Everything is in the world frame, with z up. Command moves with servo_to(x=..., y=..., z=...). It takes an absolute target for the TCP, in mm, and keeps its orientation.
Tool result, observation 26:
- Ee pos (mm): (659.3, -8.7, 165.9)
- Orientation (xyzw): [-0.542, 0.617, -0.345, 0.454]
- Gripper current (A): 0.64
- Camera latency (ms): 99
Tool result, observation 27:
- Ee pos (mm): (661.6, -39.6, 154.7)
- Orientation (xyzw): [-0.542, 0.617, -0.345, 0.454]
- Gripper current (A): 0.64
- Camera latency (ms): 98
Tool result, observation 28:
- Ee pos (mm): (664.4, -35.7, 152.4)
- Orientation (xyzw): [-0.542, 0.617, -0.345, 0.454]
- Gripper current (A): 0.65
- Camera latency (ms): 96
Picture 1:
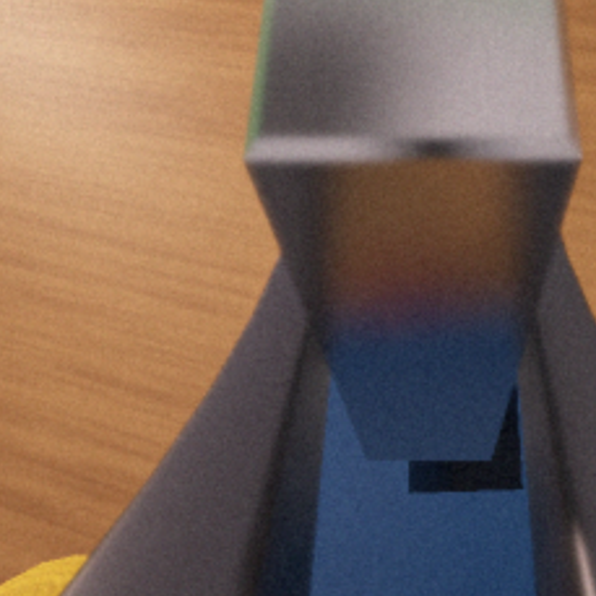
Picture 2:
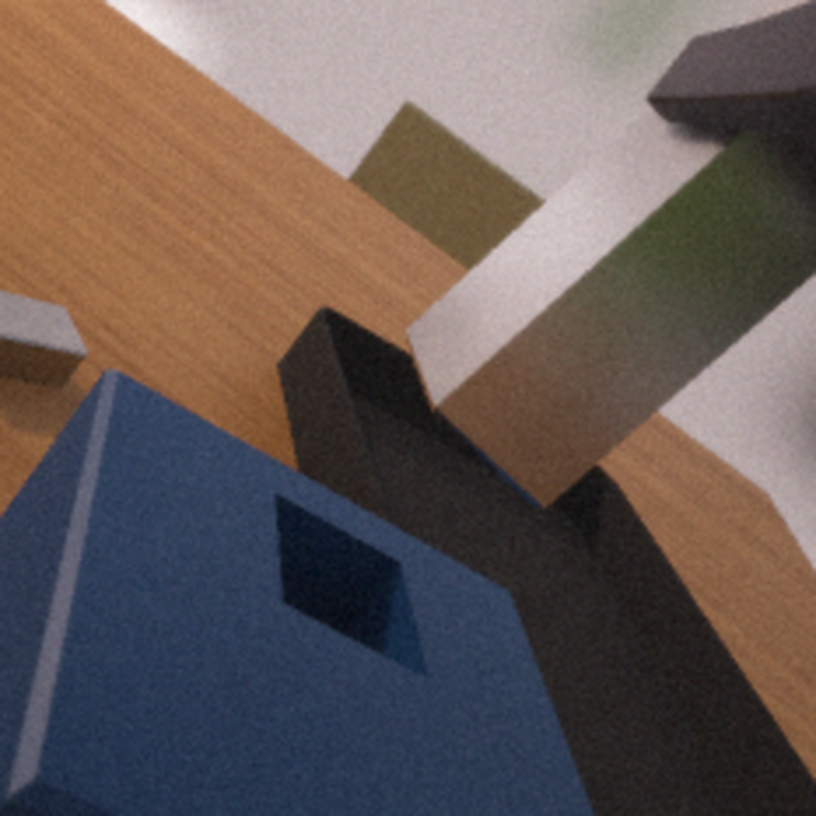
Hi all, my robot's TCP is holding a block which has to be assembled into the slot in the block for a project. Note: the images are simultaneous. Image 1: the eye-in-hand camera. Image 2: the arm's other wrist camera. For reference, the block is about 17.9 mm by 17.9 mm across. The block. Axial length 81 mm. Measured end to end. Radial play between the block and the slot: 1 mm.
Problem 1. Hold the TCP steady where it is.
servo_to(x=664.4, y=-35.7, z=152.4)
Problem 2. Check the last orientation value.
[-0.542, 0.617, -0.345, 0.454]
